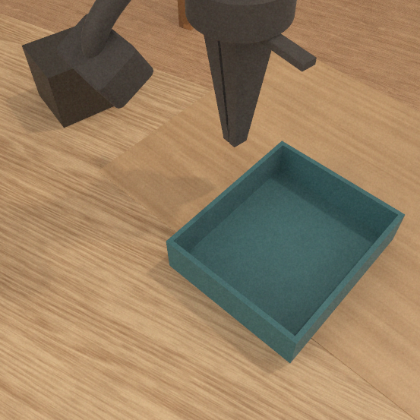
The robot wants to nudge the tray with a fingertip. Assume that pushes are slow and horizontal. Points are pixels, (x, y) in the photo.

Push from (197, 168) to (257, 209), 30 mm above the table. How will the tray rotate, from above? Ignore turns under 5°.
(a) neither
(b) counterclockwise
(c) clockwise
a
